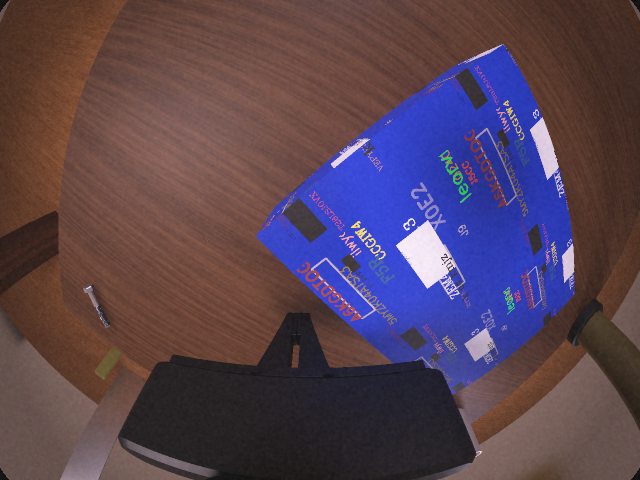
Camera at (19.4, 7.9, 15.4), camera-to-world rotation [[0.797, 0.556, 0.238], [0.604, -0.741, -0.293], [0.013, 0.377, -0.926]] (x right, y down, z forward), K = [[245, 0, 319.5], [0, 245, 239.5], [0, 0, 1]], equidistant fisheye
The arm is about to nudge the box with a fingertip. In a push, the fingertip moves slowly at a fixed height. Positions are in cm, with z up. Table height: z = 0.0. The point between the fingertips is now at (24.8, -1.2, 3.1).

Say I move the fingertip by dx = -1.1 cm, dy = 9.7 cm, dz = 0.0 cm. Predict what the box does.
It slides, and turns clockwise by about 25° (seen from above).

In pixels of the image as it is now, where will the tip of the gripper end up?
(388, 189)

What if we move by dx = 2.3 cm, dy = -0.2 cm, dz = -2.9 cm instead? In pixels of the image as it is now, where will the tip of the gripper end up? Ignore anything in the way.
(322, 309)

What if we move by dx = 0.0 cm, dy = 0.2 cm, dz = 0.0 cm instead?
(300, 316)

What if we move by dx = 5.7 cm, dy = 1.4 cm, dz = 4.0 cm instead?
(386, 384)

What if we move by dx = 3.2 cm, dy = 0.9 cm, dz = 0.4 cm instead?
(345, 334)

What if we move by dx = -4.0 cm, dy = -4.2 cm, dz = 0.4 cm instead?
(218, 328)

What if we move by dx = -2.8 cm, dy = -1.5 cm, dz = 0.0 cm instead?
(251, 311)

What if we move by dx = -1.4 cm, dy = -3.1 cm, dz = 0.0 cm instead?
(257, 333)
